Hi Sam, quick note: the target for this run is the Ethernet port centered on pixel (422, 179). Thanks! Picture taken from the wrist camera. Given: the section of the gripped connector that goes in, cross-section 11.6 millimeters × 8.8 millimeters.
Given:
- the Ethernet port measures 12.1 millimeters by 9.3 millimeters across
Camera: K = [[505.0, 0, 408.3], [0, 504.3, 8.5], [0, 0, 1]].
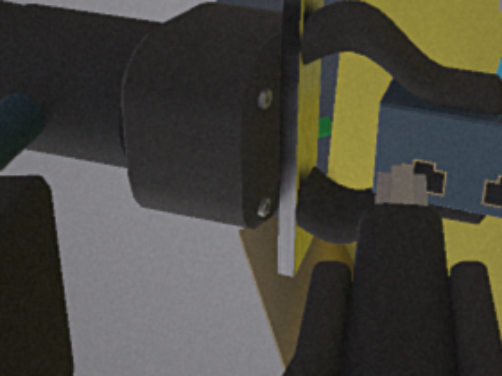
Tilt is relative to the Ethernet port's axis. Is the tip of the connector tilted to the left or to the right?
The tip is tilted to the left.

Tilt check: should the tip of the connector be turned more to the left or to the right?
right

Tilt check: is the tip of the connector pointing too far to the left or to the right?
left

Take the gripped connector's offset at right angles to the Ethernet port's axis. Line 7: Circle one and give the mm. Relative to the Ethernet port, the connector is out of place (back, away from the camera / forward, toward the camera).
Forward, toward the camera, 10.5 mm

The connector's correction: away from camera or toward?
Away from the camera.

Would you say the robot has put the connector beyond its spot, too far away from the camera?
No

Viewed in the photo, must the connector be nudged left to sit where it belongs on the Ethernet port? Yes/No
No

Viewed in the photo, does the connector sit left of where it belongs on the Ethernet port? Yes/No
Yes
